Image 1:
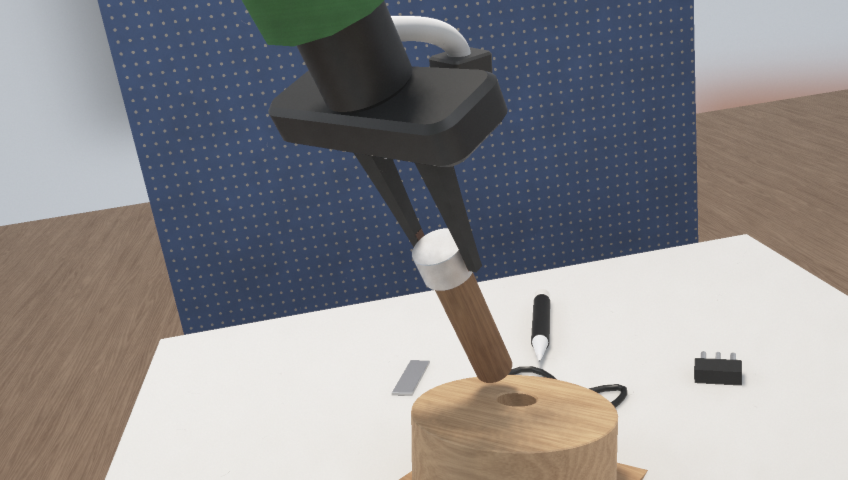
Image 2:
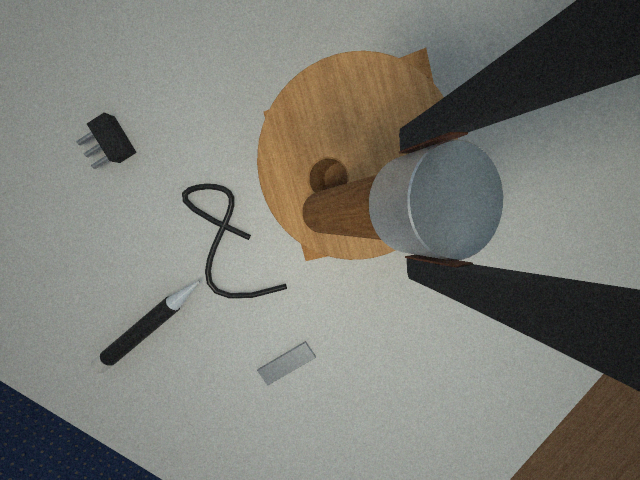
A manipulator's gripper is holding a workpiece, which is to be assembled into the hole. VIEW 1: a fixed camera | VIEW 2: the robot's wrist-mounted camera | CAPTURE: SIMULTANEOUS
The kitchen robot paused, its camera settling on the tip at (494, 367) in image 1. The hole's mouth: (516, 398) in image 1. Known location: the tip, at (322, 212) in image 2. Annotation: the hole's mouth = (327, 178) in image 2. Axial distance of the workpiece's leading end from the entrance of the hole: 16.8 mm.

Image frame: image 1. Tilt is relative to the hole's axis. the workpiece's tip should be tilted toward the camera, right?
yes

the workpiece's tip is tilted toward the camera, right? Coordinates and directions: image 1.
no

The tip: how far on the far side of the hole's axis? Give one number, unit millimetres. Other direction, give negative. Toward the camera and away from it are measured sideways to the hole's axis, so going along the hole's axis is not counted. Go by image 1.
15

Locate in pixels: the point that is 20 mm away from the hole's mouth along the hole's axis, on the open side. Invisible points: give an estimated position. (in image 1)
(516, 370)

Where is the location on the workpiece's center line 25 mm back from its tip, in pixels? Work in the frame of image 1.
(483, 344)

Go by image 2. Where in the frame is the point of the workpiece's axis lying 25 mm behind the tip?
(336, 211)

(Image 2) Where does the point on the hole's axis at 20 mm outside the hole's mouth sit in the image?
(320, 178)

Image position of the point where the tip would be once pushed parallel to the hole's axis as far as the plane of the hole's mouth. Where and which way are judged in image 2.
(327, 210)

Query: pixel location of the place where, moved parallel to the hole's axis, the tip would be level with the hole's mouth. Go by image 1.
(493, 390)

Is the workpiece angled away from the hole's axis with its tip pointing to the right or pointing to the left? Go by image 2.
left

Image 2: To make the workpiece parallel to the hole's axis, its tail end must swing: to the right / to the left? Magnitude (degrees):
left, 33.4 degrees
